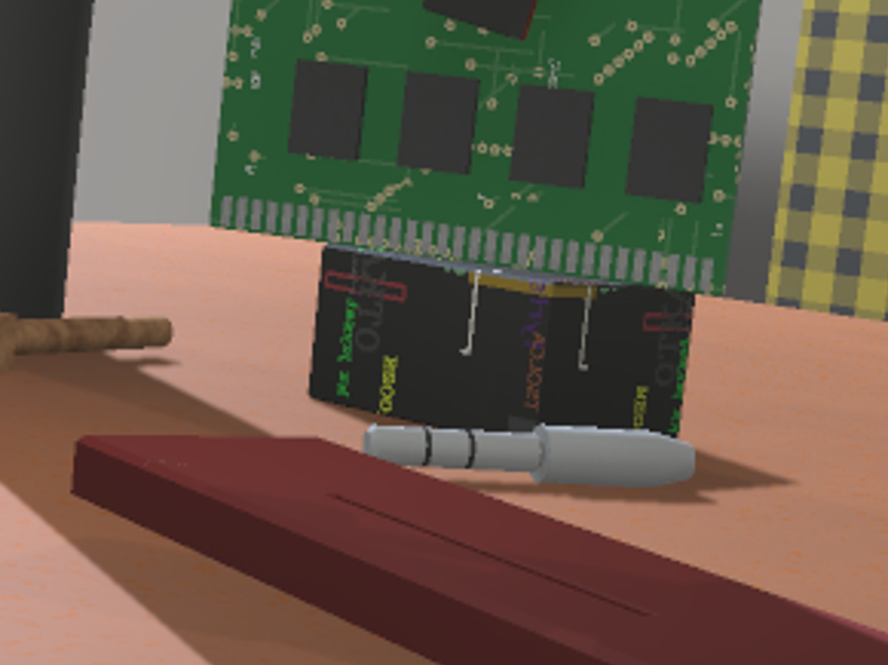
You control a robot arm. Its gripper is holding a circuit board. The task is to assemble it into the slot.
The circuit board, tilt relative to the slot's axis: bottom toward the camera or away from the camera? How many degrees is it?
toward, 1°

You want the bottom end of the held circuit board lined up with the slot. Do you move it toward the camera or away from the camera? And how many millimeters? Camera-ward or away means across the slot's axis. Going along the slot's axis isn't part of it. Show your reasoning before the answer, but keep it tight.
Bottom at [458, 260], slot at [476, 548]
Gap along the axis ≈ 32.3 mm
Pushed straight in, it lands at [429, 530]
Its miss has a component of 13.0 px away from the camera
Scale that way ≈ 1.57 px/mm
Offset = 13.0 / 1.57 = 8.3 mm
Answer: toward, 8.3 mm

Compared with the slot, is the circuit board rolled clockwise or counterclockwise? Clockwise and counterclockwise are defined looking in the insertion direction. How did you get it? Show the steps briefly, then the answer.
Across its bottom, its midline runs from [220, 228] to [713, 294]
Matched to the slot, that would run from [324, 235] to [620, 290]
So it's rolled about 36° counterclockwise
Answer: counterclockwise

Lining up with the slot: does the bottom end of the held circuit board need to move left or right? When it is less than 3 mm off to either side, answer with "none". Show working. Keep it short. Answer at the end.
Bottom at [458, 260], slot at [476, 548]
Gap along the axis ≈ 32.3 mm
Pushed straight in, it lands at [429, 530]
Its miss has a component of 49.1 px left
Scale that way ≈ 8.53 px/mm
Offset = 49.1 / 8.53 = 5.8 mm
Answer: right

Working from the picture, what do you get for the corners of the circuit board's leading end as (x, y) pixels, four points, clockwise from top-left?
[217, 228], [223, 228], [714, 294], [711, 295]

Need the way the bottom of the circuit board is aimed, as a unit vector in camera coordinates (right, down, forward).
[-0.12, 0.99, 0.12]

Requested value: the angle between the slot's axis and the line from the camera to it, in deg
79°

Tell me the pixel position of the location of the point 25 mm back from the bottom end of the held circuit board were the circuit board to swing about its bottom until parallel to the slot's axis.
[481, 45]
